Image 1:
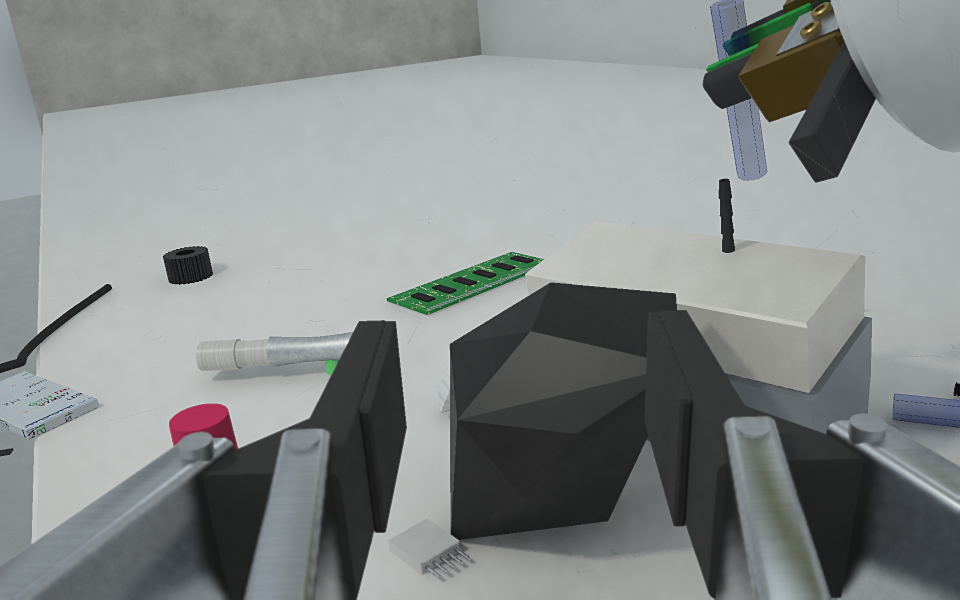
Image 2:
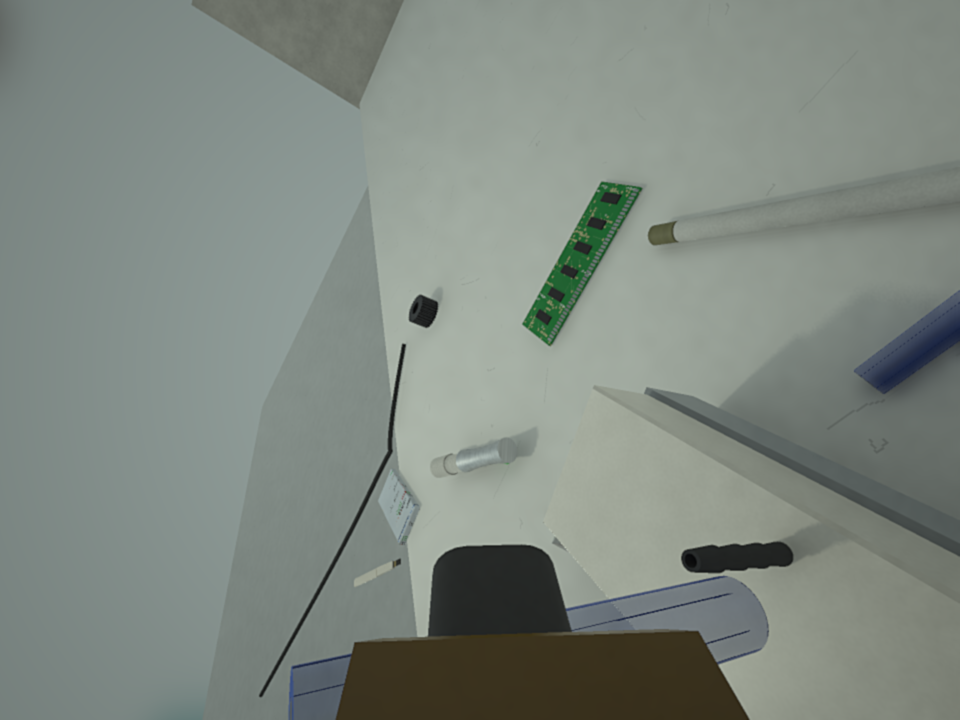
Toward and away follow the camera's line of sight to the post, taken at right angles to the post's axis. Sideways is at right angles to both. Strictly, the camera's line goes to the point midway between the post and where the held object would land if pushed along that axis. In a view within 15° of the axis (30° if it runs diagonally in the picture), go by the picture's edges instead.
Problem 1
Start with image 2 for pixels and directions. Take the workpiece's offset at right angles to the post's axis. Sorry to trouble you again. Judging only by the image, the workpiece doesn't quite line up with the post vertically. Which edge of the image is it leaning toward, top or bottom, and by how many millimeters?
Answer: Bottom, 6.9 mm

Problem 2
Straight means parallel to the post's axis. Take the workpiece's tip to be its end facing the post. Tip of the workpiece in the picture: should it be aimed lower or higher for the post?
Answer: lower

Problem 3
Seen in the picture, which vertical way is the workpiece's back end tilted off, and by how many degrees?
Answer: Down, 3°

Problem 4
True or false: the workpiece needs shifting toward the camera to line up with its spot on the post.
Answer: False

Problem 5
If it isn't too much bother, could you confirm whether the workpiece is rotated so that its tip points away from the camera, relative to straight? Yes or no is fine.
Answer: No

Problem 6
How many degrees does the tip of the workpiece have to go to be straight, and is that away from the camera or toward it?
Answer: 7°, away from the camera

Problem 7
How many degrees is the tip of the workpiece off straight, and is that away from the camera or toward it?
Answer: 7°, toward the camera
